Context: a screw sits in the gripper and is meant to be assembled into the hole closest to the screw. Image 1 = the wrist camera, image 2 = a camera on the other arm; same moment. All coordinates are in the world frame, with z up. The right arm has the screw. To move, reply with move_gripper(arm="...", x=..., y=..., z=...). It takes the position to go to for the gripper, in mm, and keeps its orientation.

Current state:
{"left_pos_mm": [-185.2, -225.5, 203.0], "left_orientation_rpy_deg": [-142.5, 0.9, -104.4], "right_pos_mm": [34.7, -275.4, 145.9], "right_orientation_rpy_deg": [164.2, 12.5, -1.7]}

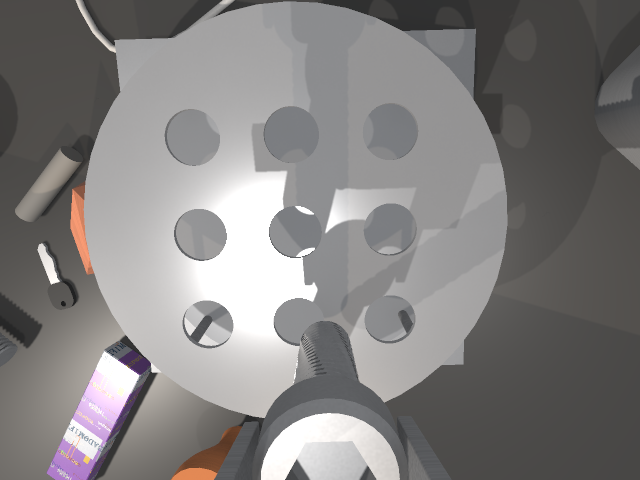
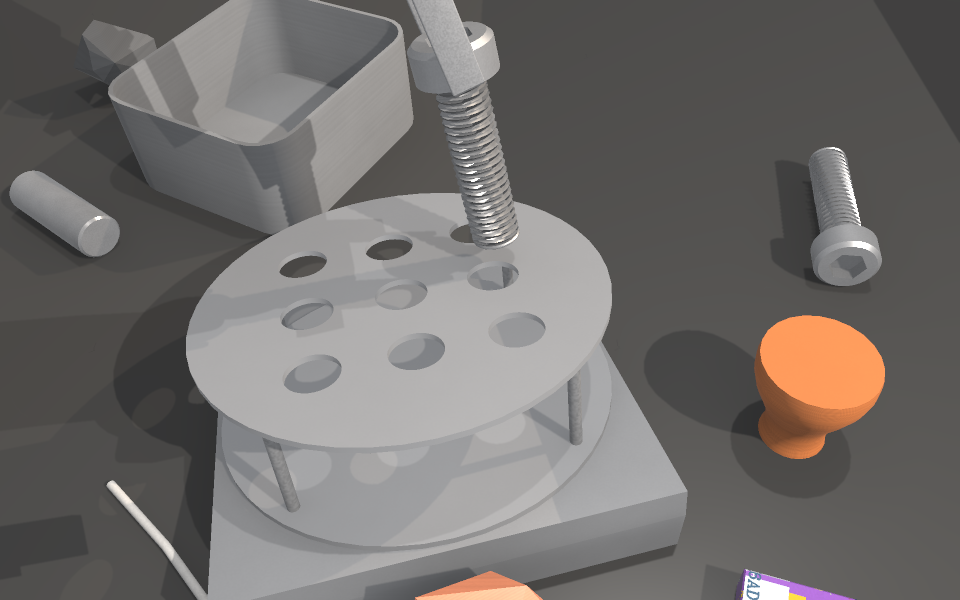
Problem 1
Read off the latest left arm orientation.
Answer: [-142.5, 0.9, -104.4]
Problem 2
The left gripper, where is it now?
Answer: [-185.2, -225.5, 203.0]
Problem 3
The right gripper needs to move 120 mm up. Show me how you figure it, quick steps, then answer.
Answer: Now at [34.7, -275.4, 145.9]
Move by [0.0, 0.0, 120.0]
x: 34.7 + 0.0 = 34.7
y: -275.4 + 0.0 = -275.4
z: 145.9 + 120.0 = 265.9
So: move_gripper(arm="right", x=34.7, y=-275.4, z=265.9)
